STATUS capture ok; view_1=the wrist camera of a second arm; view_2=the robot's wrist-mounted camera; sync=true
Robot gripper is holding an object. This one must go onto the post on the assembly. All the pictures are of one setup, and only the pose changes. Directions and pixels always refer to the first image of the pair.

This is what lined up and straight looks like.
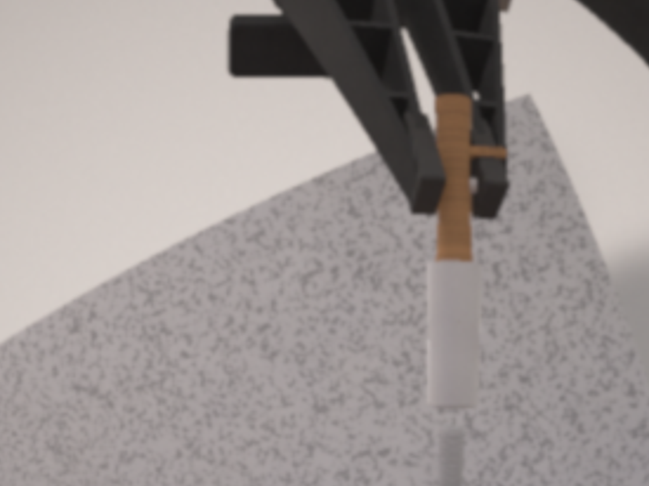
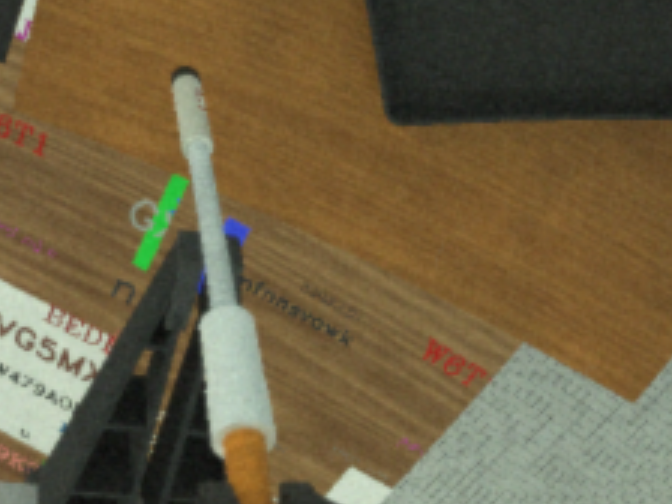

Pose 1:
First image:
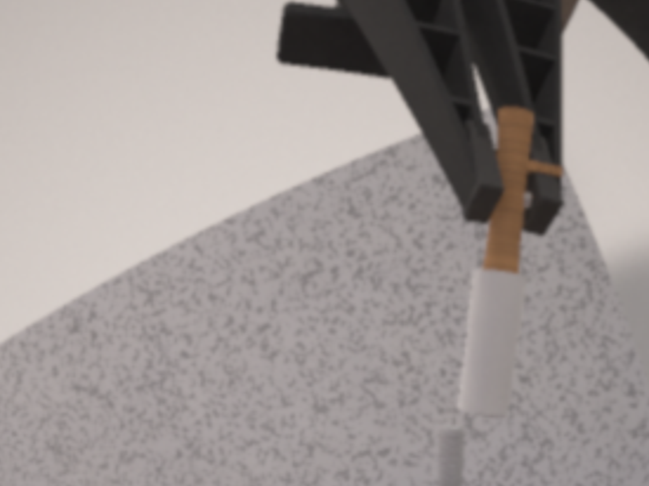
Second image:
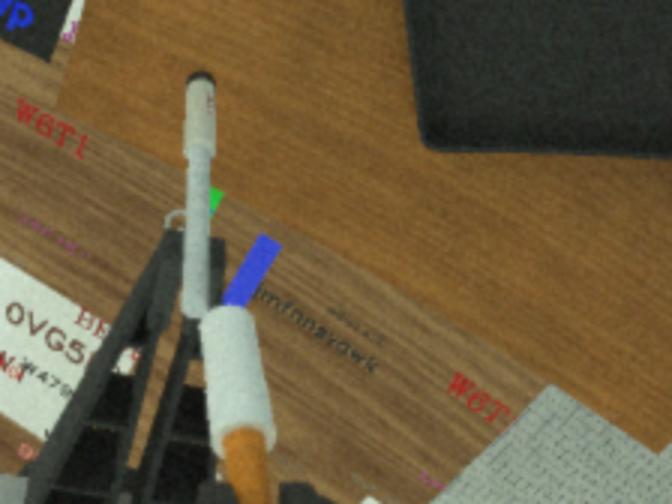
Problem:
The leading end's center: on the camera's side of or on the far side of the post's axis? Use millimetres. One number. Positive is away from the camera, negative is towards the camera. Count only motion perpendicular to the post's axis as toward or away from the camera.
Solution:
+1.4
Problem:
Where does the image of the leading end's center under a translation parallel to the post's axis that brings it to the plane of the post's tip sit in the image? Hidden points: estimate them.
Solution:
x=482, y=427
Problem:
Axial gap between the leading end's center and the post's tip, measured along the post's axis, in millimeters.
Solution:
3.1 mm

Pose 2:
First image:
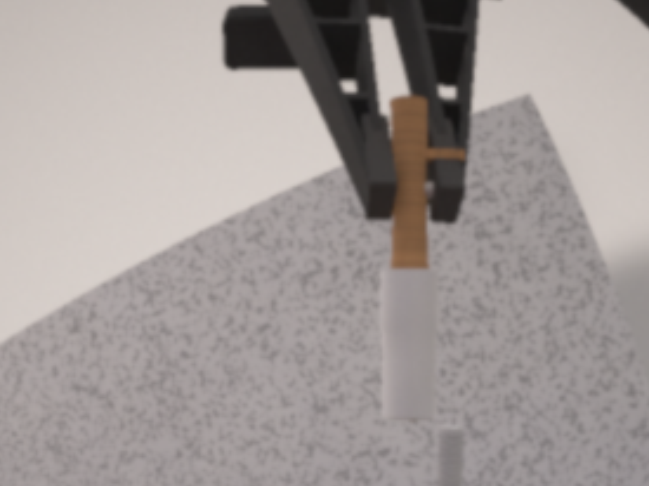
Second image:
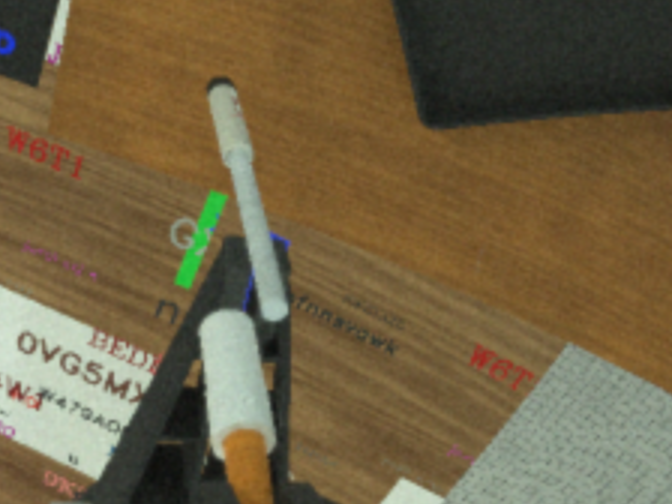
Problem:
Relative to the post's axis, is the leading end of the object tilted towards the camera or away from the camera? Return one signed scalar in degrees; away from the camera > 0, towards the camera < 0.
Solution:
0
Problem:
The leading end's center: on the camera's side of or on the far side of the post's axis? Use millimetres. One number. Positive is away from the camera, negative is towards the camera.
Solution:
-5.1
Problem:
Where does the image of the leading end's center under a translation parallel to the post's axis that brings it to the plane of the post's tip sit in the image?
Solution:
x=408, y=429
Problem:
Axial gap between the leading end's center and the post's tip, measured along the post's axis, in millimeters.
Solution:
2.6 mm

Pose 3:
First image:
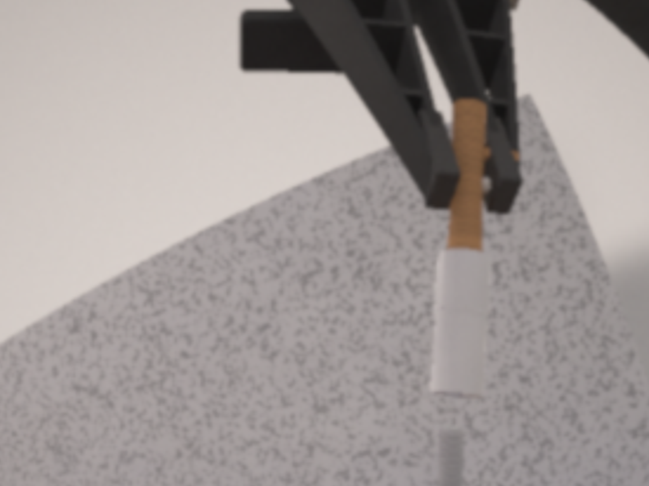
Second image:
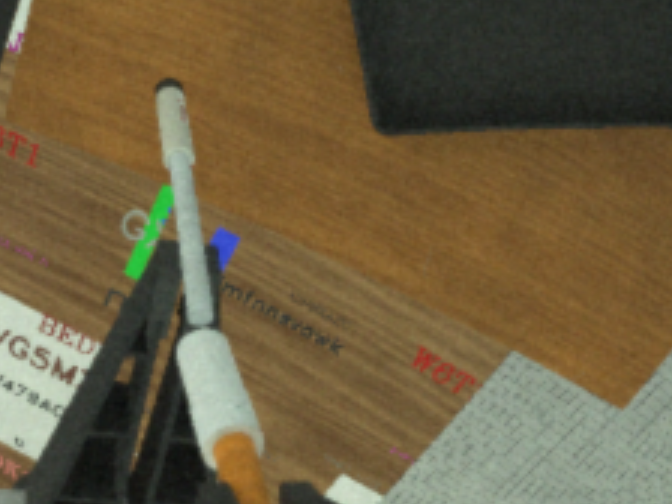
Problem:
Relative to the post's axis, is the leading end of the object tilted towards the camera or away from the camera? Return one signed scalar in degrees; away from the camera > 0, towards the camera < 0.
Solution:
-10
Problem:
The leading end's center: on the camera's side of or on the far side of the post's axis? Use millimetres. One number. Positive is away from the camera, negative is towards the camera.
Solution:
-3.0
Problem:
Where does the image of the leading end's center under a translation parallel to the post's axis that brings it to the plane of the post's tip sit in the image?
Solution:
x=455, y=429
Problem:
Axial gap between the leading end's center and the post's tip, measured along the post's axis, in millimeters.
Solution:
7.2 mm

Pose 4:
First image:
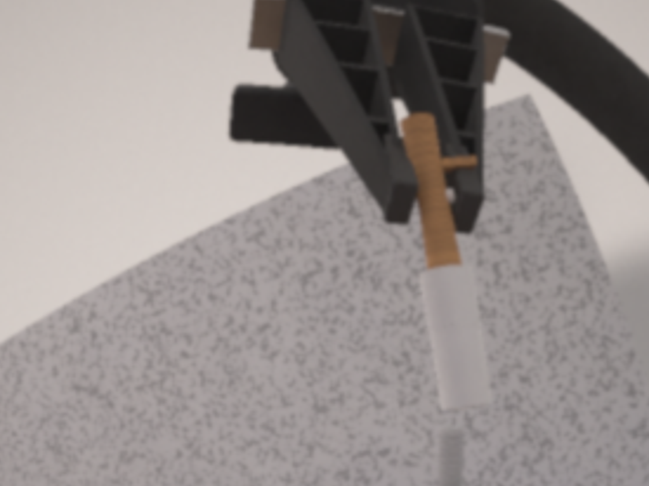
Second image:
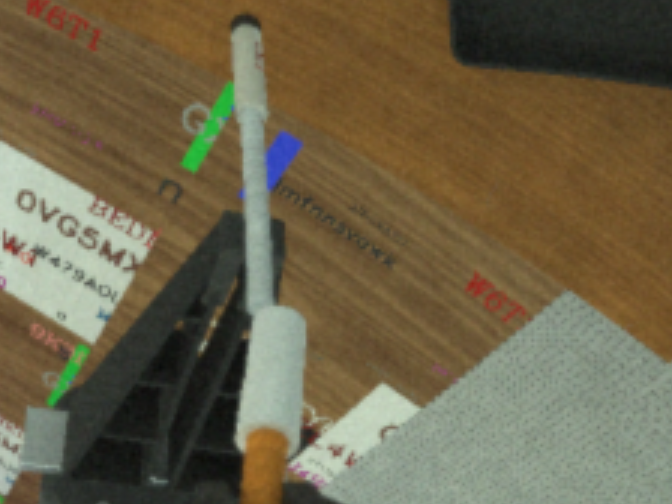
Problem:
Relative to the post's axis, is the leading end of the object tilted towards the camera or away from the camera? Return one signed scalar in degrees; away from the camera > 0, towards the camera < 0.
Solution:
-6
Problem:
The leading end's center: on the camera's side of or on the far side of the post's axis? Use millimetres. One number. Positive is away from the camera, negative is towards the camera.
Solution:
+1.7
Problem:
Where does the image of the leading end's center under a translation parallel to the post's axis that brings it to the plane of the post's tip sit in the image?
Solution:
x=466, y=426
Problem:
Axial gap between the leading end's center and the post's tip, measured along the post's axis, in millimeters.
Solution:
4.1 mm

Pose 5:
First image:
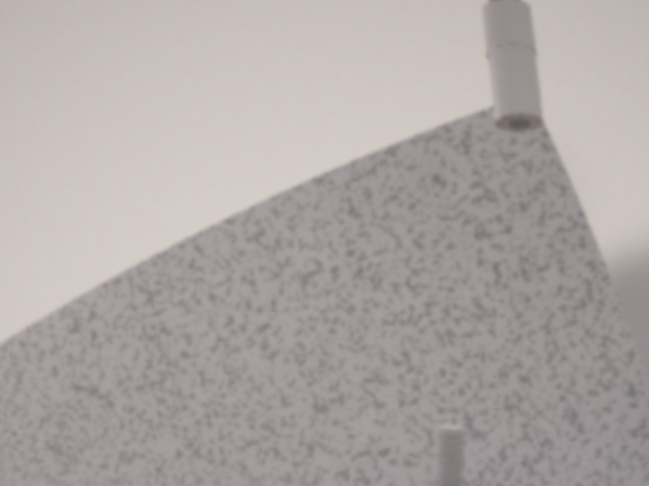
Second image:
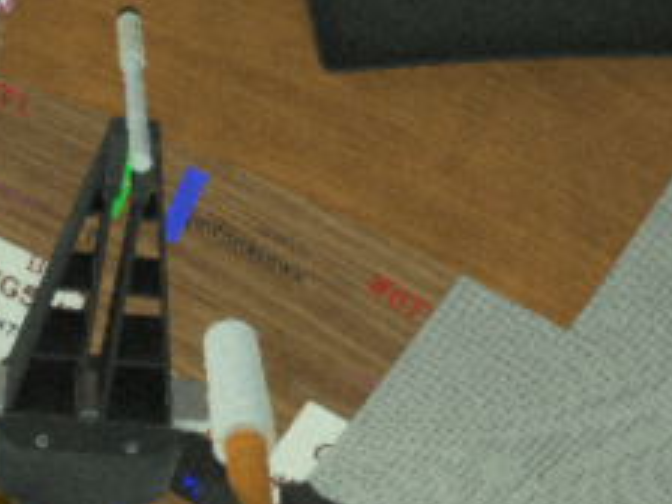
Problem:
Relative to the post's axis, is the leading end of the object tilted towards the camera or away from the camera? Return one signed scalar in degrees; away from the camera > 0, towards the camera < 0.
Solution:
-4
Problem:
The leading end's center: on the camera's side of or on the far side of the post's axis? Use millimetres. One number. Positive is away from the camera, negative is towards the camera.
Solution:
+5.9
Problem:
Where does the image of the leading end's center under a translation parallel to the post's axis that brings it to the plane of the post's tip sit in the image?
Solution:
x=517, y=426
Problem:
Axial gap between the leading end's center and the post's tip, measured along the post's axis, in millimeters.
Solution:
69.9 mm
